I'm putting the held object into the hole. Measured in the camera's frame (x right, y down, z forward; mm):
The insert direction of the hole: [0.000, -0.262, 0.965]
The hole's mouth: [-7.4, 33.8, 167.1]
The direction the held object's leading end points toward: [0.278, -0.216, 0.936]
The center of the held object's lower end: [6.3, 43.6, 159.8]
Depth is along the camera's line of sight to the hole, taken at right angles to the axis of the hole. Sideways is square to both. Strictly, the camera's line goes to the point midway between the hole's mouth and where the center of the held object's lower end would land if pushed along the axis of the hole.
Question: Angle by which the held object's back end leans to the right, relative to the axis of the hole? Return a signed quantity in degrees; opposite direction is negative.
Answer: -16
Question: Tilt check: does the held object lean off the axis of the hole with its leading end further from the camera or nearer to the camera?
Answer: further
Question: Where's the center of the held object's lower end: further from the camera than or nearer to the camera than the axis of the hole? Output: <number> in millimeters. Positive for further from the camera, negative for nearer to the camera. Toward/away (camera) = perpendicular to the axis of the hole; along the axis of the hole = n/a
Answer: 7
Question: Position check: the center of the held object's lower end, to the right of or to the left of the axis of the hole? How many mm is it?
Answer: 14 mm right
